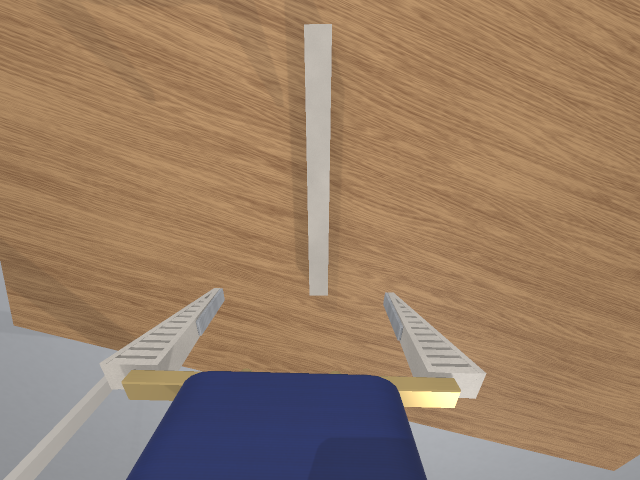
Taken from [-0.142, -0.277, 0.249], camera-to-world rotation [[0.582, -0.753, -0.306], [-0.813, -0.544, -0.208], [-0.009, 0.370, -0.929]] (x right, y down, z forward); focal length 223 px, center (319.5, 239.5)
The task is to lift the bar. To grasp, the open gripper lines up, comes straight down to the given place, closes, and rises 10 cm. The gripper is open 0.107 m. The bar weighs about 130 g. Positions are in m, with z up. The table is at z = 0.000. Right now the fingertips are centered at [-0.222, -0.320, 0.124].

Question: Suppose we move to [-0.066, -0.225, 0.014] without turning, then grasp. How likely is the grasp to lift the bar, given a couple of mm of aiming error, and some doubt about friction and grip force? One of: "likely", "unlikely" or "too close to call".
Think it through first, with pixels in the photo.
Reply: Open fingertips: [260, 28] and [389, 32]
Their height above the table: 0.014 m
Way in: clear.
The fingers overlap it by 0.012 m from their tips.
Width at the pads: 0.021 m
Once gripped, the pads press on it head-on.
Weight: about 130 g
Center of mass: [318, 186], 0.125 m horizontally from the middle of where it's gripped
The pads can hold that.
Answer: likely

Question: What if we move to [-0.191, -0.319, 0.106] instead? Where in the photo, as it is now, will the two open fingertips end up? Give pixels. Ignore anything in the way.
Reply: [253, 247] and [406, 251]

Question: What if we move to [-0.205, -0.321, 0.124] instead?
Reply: [238, 277] and [403, 281]
